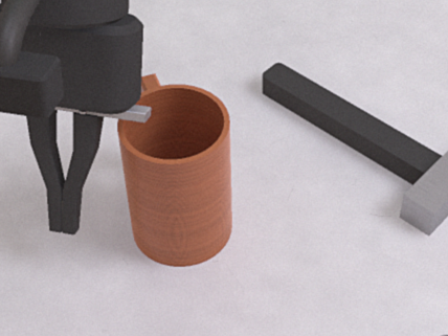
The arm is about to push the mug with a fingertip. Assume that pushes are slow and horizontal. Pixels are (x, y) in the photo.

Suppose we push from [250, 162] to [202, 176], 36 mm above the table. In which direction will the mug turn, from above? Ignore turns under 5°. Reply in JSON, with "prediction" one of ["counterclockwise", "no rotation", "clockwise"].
{"prediction": "no rotation"}

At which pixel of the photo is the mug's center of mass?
[175, 176]

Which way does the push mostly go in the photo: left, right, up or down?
left
